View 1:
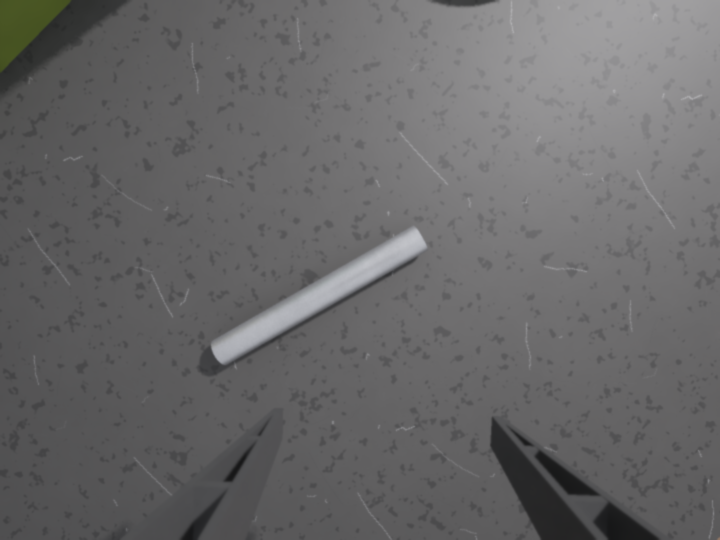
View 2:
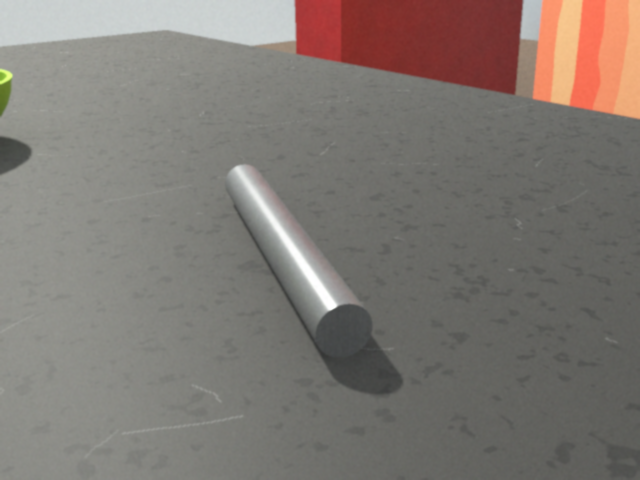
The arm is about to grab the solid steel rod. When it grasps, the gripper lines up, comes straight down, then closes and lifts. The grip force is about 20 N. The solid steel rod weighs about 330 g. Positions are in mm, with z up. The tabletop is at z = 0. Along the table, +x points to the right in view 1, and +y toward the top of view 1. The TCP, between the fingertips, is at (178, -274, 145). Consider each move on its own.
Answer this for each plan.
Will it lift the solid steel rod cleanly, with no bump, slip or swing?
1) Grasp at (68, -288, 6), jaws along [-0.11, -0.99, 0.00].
No.
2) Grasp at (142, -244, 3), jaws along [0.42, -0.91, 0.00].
Yes.
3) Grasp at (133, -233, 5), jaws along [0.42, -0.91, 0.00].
Yes.
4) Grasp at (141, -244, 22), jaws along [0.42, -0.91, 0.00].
No.
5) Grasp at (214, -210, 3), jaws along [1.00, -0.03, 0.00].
No.
